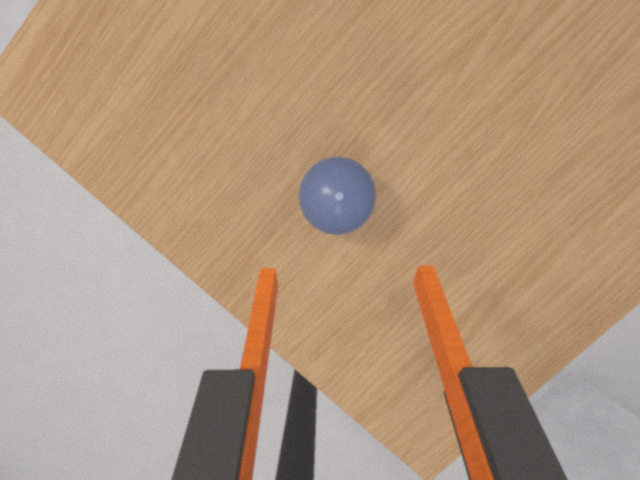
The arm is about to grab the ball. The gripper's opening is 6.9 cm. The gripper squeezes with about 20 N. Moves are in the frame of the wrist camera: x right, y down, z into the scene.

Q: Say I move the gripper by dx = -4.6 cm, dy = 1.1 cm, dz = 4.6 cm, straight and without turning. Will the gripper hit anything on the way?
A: No

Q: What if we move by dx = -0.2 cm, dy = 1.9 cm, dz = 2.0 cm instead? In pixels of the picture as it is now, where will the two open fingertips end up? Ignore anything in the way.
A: (278, 303) and (399, 302)

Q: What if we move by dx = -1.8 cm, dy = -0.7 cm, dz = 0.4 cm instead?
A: (244, 261) and (377, 259)
